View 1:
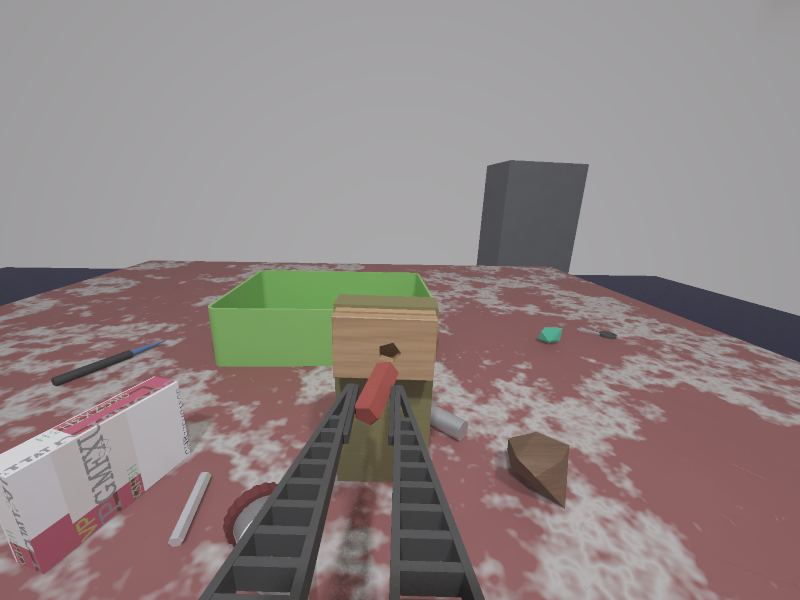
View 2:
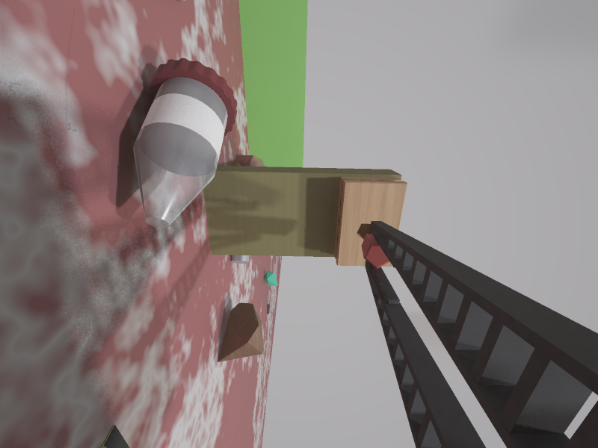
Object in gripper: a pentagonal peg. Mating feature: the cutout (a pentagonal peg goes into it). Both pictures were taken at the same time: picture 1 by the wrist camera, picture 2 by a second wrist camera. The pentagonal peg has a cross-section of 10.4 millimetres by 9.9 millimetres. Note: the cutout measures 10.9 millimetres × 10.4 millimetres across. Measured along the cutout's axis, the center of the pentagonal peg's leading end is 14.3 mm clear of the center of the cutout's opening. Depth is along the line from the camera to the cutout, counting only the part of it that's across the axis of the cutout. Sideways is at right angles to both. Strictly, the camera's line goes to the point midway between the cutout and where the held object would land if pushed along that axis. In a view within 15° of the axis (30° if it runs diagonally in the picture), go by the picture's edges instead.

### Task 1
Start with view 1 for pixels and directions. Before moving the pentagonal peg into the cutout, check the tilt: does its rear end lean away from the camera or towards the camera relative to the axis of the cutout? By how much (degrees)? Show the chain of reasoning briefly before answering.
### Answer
Tip at (387, 369)
20 mm back along its center line: (371, 403)
If it were straight, that would be at (385, 395)
The difference has a component of 10.1 px away from the camera
At about 2.29 px/mm, that's 10.1 / 2.29 = 4.4 mm
Its rear end leans asin(4.4 / 20) = 13° that way, so its tip points towards the camera
Answer: 13° away
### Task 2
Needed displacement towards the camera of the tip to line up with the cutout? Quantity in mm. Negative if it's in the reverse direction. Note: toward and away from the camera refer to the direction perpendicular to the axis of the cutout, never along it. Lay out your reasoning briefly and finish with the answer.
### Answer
View 1: tip at (387, 369), cutout at (389, 353)
View 2: tip at (372, 242), cutout at (366, 231)
Let g be the gap along the axis, d the offset away from view 1's camera, and s the offset to the right in view 1
s ≈ -0.3 mm
In view 1 it looks 7.0 mm out along the axis: 0.44 g + 0.9 d = 7.0
In view 2 it looks 6.1 mm out along the axis: 0.47 g - 0.53 d + 0.7 s = 6.1
Solving: g = 14.3 mm, d = 0.8 mm
Answer: 0.8
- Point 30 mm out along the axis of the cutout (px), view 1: (386, 387)
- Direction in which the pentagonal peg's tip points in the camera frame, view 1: [0.27, -0.47, 0.84]
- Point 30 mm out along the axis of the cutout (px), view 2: (383, 260)
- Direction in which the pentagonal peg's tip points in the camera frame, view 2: [0.21, -0.11, 0.97]
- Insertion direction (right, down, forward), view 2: [0.00, -0.38, 0.93]
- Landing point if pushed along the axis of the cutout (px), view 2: (365, 231)
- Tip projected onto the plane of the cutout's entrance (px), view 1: (388, 354)
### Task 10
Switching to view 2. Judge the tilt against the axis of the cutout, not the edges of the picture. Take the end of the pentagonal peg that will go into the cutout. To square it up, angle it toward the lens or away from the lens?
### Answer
Toward the lens
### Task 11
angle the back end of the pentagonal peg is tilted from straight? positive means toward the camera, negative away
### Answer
+19°
